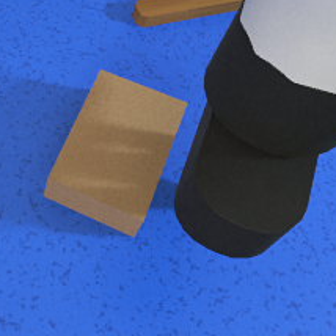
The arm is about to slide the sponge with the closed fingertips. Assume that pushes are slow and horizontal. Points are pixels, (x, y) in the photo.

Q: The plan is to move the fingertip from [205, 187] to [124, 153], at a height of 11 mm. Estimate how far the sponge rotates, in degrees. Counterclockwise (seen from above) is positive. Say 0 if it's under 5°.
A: 0
